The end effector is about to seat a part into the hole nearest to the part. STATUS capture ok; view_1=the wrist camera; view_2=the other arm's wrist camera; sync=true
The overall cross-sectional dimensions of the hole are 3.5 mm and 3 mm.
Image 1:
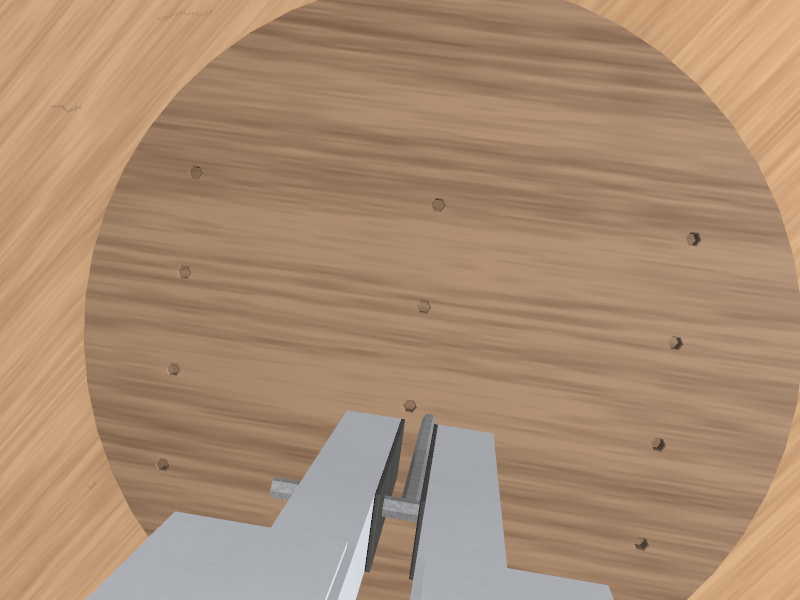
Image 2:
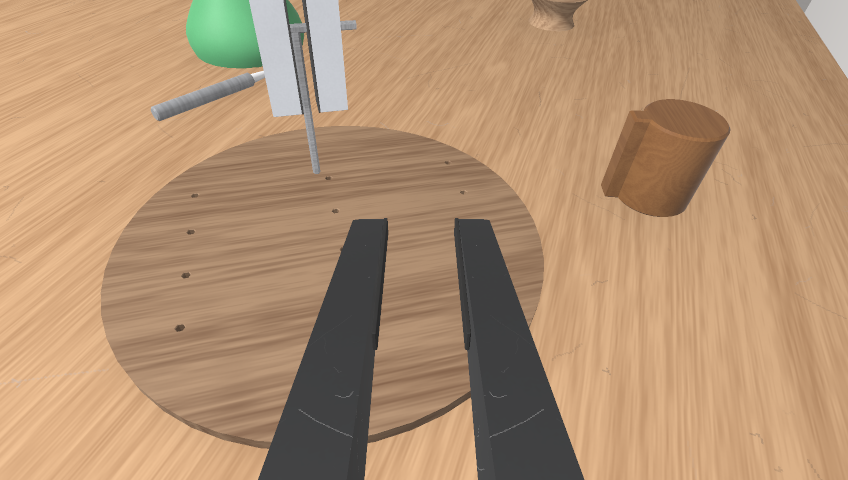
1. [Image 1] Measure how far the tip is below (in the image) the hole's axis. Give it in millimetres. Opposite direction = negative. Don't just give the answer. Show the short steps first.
Tip at [429, 420], hole at [409, 406]
Gap along the axis ≈ 25.7 mm
Pushed straight in, it lands at [434, 398]
Its miss has a component of 8.6 px toward the top of the picture
Scale that way ≈ 3.71 px/mm
Offset = 8.6 / 3.71 = 2.3 mm
Answer: -2.3
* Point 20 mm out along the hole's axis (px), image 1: [402, 423]
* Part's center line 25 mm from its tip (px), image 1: [422, 448]
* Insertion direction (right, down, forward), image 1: [0.09, -0.07, 0.99]
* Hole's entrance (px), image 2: [335, 210]
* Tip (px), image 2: [316, 172]
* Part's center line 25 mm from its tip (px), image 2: [308, 120]
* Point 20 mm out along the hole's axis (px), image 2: [331, 176]
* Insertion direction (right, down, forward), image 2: [-0.04, 0.71, 0.71]
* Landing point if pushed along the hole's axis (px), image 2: [323, 216]
